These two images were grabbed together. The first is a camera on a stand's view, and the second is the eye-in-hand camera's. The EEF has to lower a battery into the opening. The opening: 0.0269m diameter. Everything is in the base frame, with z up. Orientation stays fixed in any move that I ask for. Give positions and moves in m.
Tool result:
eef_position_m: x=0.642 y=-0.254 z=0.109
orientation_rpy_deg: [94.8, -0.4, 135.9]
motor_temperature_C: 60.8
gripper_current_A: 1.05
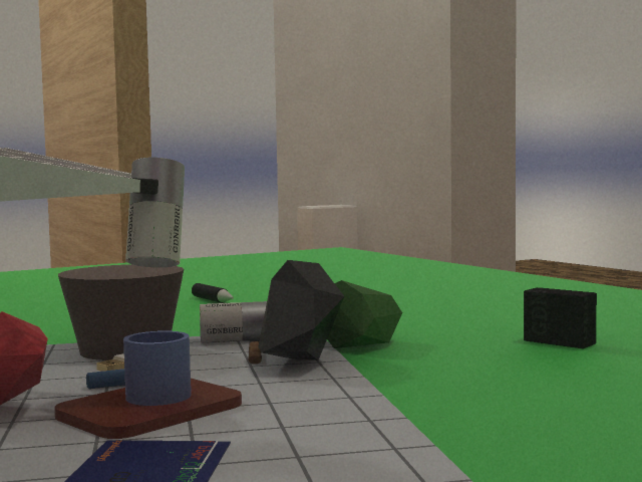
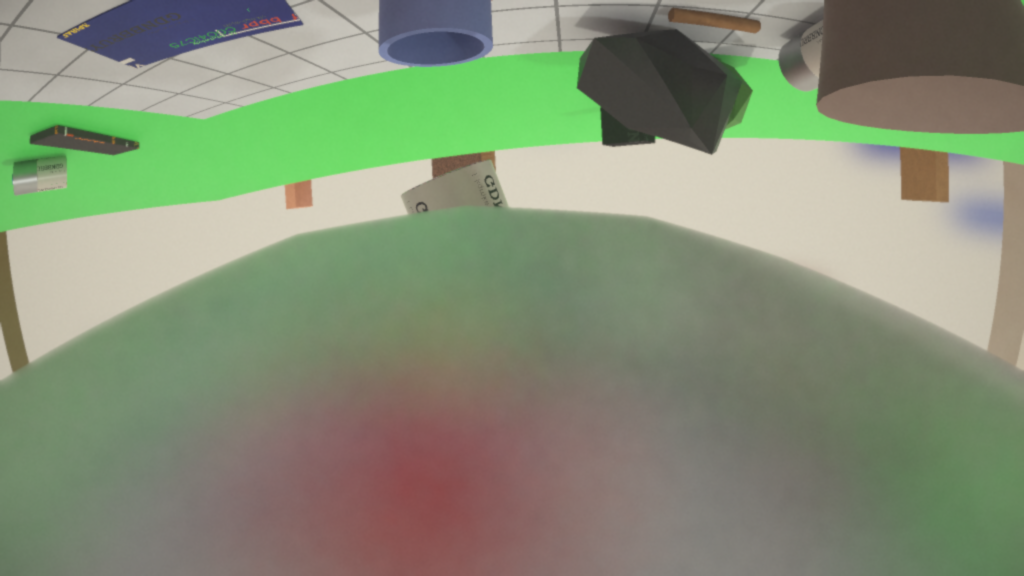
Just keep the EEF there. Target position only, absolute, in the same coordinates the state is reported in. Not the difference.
x=0.642 y=-0.254 z=0.109
